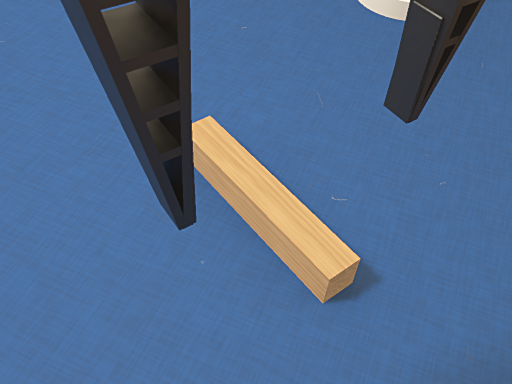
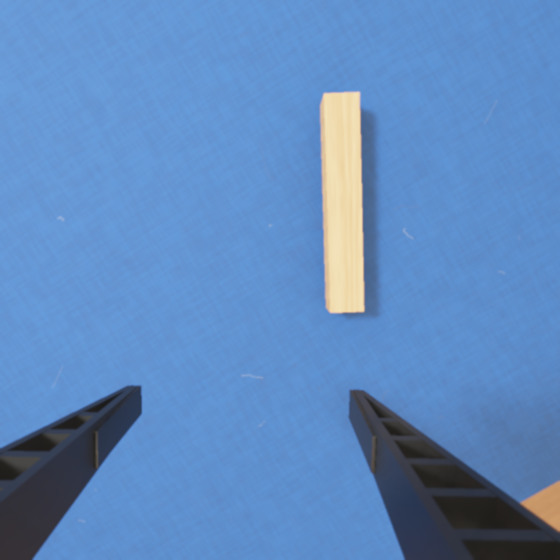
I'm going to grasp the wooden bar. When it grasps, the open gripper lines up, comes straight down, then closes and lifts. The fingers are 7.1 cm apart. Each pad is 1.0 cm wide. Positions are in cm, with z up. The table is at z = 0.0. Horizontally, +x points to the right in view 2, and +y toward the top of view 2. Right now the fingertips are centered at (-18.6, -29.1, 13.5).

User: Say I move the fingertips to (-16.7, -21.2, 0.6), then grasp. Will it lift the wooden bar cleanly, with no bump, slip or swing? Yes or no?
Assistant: No

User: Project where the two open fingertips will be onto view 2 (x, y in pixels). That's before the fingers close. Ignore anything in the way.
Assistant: (235, 203) and (345, 206)

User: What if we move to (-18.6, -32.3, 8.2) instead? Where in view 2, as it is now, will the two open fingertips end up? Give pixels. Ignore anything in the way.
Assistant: (181, 421) and (328, 424)

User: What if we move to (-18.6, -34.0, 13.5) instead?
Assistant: (146, 533) and (347, 537)

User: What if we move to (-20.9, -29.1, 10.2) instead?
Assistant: (113, 370) and (281, 373)

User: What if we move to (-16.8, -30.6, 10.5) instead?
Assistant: (209, 406) and (378, 410)

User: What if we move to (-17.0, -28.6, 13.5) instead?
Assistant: (188, 385) and (396, 389)

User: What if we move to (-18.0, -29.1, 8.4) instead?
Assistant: (191, 358) and (342, 361)
